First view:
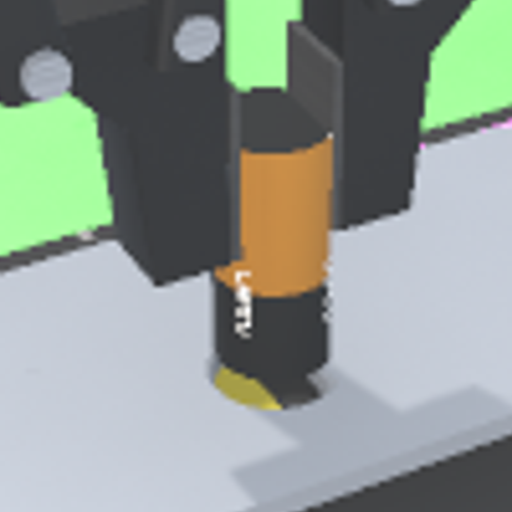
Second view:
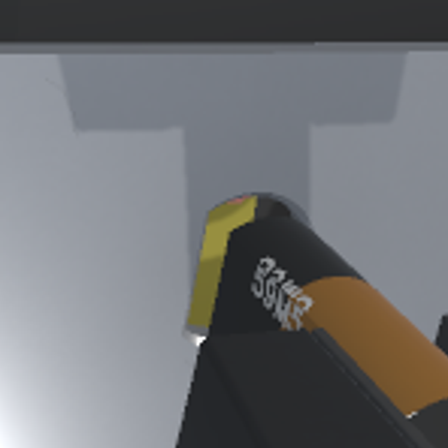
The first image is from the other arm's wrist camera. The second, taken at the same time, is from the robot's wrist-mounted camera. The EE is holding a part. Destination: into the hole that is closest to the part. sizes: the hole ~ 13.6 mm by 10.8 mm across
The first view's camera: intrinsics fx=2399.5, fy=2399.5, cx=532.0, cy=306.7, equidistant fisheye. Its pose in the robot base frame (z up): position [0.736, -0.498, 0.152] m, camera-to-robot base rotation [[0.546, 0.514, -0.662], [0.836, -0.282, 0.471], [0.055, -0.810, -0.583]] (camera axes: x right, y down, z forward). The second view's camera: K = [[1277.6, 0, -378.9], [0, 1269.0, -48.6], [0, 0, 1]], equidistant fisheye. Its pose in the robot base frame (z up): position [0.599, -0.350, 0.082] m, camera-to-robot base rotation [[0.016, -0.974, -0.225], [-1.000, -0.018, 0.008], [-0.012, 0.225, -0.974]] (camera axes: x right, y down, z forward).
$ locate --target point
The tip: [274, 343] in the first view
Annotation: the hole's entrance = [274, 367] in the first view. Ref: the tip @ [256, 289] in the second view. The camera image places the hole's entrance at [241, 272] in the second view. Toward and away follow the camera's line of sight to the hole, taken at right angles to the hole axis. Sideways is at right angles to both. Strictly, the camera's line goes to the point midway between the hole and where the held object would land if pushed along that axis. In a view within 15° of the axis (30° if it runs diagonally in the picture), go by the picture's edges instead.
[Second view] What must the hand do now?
It's lined up and straight, so guide it straight in.
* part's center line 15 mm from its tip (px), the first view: [273, 228]
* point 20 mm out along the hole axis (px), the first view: [273, 213]
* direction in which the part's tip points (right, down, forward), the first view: [-0.06, 0.81, 0.58]
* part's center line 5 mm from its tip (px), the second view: [282, 317]
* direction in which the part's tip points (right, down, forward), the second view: [0.01, -0.22, 0.97]
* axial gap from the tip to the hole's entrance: 3.2 mm
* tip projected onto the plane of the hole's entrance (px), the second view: [241, 272]
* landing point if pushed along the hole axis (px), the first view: [274, 367]
